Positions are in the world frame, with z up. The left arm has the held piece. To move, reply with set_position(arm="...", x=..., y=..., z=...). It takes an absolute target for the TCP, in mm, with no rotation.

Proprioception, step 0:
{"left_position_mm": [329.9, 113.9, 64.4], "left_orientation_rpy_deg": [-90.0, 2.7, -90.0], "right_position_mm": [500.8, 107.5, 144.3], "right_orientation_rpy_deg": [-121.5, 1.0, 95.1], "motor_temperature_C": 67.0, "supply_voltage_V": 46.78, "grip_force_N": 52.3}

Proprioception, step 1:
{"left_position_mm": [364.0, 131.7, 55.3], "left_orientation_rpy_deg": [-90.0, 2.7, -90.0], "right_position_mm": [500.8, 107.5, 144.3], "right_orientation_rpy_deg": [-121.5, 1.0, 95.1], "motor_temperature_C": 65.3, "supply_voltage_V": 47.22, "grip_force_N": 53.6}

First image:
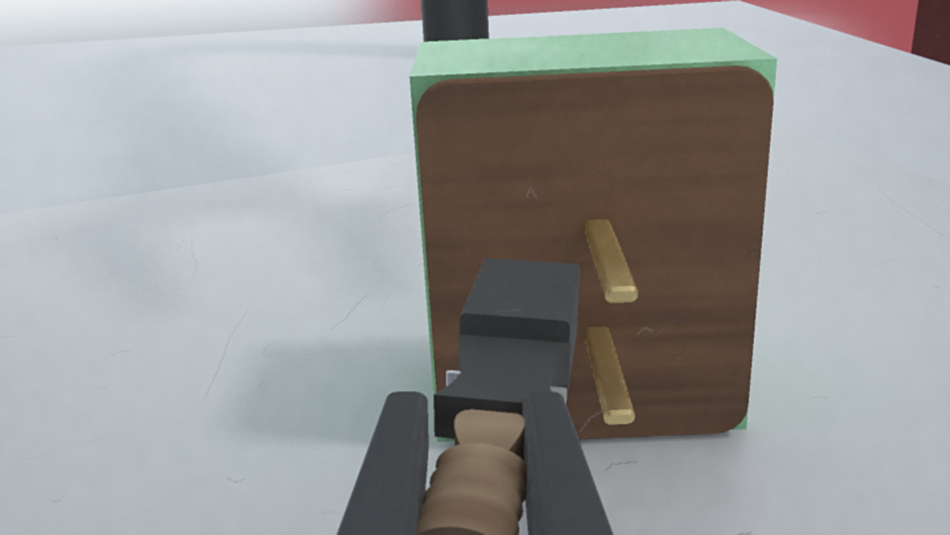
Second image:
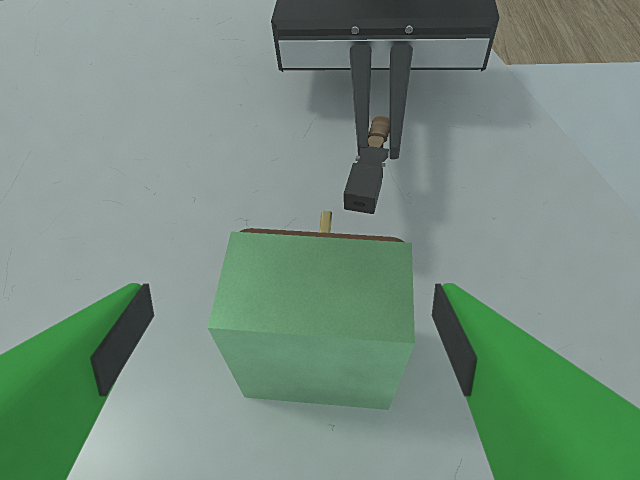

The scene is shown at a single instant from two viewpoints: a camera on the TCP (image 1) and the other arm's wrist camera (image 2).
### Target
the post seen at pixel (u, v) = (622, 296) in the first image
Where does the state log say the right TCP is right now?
[500.8, 107.5, 144.3]
